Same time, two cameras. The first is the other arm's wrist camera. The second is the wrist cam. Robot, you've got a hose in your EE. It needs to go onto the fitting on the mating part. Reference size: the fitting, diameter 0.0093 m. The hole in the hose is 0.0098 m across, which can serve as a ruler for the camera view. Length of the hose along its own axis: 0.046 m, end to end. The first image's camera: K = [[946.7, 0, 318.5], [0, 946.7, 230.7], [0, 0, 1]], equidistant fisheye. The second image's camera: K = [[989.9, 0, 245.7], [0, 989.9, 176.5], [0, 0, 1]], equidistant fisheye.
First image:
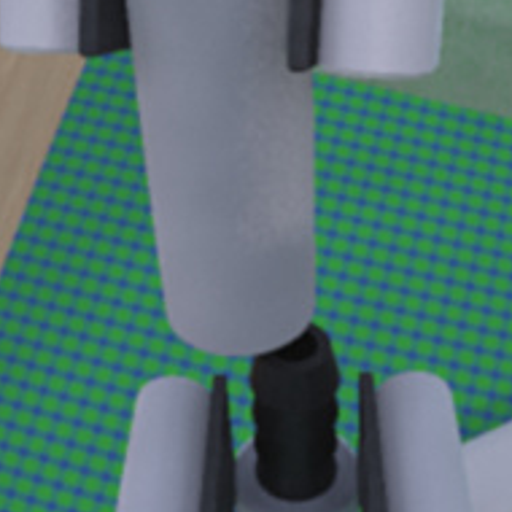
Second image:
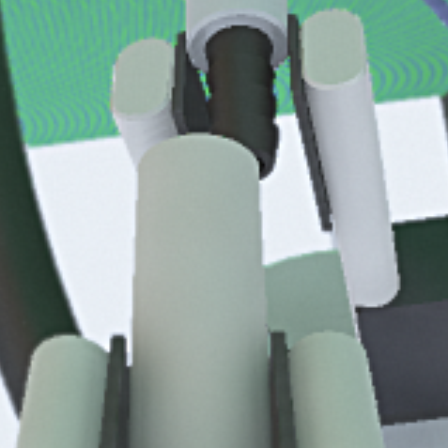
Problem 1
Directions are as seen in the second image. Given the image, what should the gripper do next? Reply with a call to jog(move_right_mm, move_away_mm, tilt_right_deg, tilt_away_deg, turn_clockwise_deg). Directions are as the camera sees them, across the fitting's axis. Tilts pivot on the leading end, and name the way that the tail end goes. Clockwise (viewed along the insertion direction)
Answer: jog(5.8, 2.4, 1, 1, 0)

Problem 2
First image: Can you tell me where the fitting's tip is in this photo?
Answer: [294, 345]

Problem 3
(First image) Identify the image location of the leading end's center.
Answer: [240, 305]

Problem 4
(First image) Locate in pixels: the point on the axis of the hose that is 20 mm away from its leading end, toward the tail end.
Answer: [228, 131]

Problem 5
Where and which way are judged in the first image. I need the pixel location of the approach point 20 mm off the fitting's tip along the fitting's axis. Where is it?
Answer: [292, 175]

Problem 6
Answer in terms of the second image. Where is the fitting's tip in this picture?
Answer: [245, 166]

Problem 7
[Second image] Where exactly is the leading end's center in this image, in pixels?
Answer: [198, 170]

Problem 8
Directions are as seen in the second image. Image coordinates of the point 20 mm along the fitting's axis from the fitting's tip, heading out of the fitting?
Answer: [253, 309]

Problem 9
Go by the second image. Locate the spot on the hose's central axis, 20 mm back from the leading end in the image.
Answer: [199, 317]

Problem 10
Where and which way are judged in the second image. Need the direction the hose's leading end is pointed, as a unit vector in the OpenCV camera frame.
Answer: [-0.03, -0.80, 0.60]

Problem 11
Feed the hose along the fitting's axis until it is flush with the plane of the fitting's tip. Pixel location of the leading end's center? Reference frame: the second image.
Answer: [197, 156]

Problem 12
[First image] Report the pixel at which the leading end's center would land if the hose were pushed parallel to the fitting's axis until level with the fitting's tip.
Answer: [241, 321]

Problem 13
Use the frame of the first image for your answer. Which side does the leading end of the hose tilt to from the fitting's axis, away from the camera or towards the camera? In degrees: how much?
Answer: 0.7 degrees towards
